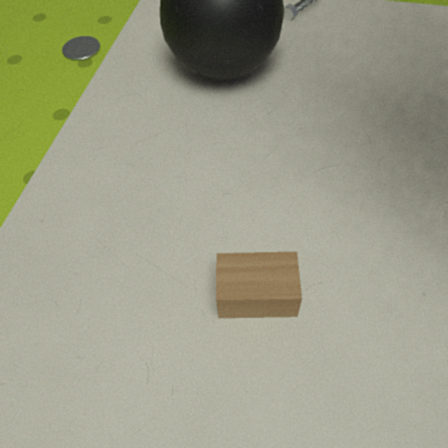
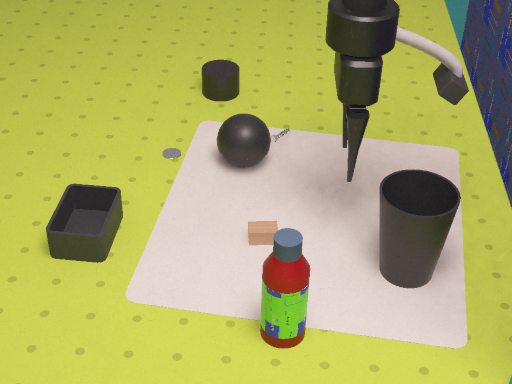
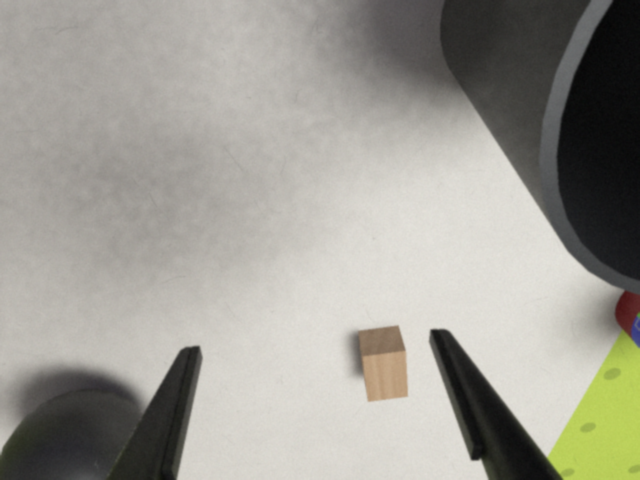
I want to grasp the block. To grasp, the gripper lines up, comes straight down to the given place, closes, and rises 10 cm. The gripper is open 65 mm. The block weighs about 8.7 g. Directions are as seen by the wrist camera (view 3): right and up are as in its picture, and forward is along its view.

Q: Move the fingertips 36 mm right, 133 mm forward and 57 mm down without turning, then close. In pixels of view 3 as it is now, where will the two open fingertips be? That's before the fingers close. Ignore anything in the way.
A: (324, 396) and (437, 388)

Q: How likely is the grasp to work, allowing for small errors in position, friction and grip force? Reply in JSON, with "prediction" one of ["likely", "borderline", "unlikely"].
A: {"prediction": "unlikely"}
